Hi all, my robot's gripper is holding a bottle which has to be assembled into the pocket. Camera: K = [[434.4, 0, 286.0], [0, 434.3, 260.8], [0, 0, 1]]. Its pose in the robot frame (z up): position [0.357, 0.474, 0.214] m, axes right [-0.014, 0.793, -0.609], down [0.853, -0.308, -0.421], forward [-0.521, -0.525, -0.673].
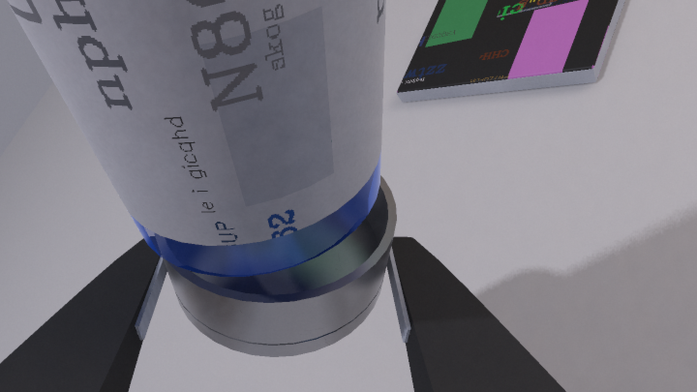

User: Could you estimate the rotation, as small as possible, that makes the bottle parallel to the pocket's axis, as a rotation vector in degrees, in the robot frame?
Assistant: [-7, -1, 0]
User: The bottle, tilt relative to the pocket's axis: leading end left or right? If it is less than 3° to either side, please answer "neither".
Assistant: right
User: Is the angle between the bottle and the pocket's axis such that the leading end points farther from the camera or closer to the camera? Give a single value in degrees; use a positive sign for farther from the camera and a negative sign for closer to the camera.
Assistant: 0
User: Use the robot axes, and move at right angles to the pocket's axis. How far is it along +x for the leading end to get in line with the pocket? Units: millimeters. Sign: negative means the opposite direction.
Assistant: -6.8
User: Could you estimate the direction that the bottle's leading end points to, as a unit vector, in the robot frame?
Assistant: [0.15, -0.48, -0.86]
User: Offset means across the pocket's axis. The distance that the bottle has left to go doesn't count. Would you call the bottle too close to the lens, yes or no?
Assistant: Yes
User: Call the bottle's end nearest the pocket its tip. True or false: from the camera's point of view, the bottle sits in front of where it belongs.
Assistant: True
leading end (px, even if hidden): [257, 187]
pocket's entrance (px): [274, 204]
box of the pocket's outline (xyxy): [162, 140, 388, 294]
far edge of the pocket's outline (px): [268, 140]
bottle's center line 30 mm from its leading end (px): [223, 53]
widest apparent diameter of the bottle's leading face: 225 px
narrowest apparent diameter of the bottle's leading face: 145 px
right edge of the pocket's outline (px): [385, 196]
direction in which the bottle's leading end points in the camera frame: [0.14, 0.64, 0.76]
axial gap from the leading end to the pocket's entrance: 11.4 mm
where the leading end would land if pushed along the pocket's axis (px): [260, 223]
